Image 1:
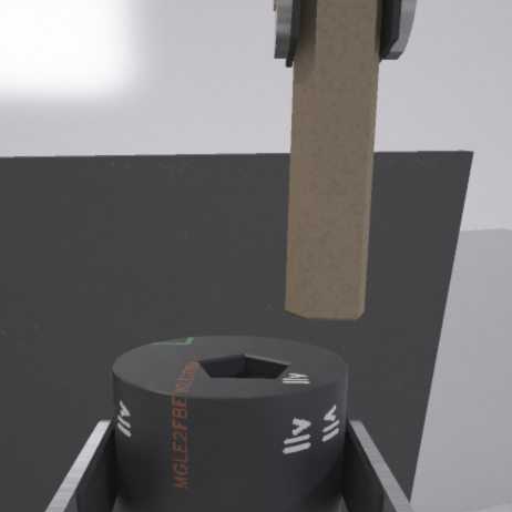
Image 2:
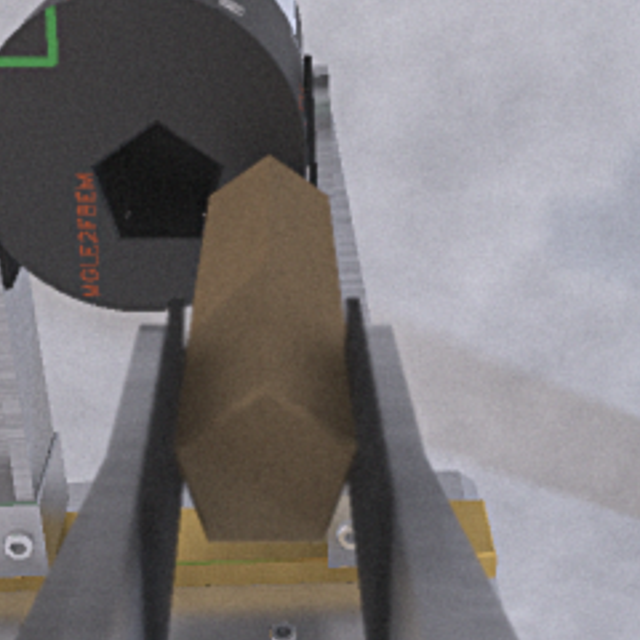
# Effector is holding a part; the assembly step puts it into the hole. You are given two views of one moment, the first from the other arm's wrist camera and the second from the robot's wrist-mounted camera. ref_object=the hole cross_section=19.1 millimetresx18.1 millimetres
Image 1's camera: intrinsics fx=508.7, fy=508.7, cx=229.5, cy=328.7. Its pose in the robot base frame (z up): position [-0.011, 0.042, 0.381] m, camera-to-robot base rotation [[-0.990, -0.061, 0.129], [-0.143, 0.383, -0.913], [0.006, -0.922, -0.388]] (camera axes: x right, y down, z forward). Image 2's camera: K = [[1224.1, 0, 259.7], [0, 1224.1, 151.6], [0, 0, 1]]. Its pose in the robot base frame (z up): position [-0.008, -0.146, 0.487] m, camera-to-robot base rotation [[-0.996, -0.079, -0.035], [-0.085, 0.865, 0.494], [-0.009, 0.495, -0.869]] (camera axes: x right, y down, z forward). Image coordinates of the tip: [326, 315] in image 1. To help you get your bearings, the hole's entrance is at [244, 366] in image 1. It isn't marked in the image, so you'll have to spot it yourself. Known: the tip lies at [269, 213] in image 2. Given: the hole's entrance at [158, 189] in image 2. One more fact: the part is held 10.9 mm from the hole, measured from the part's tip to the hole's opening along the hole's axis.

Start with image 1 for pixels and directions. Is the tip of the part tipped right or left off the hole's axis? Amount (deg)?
0°

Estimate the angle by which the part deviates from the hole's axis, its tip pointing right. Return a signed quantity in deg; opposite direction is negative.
0

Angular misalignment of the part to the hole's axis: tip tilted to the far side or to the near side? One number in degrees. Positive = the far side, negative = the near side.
-1

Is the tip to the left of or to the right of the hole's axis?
Right

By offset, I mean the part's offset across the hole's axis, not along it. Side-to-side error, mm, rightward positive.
16 mm

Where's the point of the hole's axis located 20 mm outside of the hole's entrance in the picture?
[245, 269]

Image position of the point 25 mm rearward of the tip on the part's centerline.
[332, 187]

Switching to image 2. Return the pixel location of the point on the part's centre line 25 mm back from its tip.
[268, 284]

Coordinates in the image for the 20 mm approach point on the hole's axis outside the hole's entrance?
[143, 241]

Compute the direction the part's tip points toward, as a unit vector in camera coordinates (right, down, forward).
[0.01, -0.29, 0.96]

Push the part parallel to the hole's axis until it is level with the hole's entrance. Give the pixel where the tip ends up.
[270, 186]

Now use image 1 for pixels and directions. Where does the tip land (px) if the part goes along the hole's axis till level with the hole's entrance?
[323, 366]
